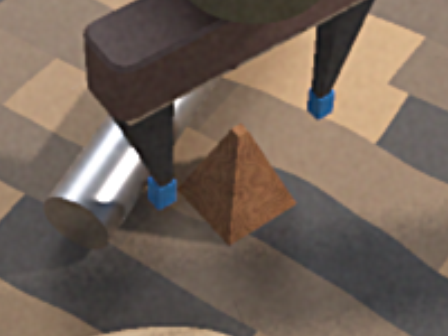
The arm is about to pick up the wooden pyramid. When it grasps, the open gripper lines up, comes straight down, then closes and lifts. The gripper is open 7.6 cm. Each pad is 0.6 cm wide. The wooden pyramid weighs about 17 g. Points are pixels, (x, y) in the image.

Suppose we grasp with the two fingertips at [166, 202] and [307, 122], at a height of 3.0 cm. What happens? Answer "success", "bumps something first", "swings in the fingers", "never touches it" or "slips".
success
